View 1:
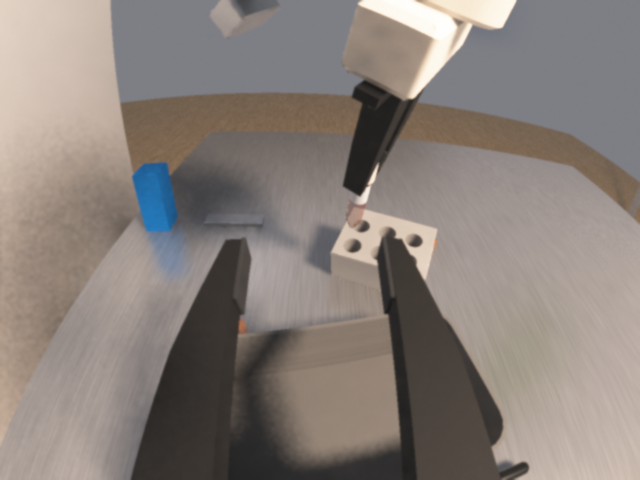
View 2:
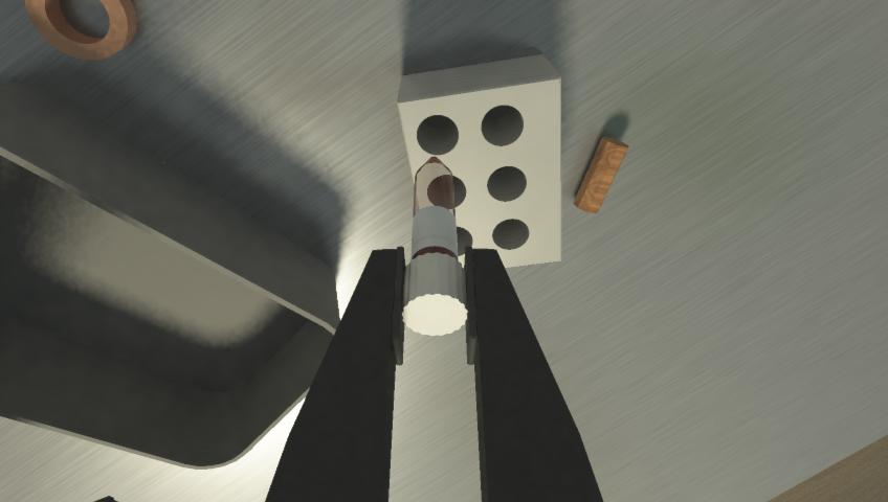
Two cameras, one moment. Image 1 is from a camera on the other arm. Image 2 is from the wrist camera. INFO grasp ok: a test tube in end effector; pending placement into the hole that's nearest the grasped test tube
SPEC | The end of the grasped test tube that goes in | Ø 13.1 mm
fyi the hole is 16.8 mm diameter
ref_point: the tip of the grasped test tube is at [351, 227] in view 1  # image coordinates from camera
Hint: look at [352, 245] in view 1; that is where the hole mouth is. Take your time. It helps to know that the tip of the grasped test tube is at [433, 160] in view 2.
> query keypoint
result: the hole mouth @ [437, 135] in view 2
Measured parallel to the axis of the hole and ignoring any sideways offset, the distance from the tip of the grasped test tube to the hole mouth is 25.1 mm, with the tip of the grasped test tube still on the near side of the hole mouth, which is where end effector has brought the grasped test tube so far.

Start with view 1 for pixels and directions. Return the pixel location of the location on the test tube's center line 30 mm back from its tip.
[357, 202]
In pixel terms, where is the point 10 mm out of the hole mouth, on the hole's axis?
[352, 238]
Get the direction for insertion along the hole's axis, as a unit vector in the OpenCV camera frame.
[0.05, 0.66, 0.75]
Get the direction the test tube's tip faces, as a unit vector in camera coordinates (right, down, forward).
[-0.08, 0.60, 0.80]
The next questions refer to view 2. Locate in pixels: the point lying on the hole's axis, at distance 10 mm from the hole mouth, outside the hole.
[437, 145]
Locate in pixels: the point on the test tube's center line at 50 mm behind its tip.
[434, 258]
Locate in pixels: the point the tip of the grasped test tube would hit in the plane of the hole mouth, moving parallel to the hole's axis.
[433, 133]
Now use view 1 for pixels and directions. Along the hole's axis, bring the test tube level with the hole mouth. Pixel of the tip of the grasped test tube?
[350, 246]
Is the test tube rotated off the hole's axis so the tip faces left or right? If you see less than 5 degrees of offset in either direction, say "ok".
Left
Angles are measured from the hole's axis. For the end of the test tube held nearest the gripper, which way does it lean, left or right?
right
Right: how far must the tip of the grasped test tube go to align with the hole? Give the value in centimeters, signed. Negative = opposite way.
+0.13
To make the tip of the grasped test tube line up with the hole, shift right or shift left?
Right
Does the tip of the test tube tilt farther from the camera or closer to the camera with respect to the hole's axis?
Farther
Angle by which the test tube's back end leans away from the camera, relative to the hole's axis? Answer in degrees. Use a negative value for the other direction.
-4
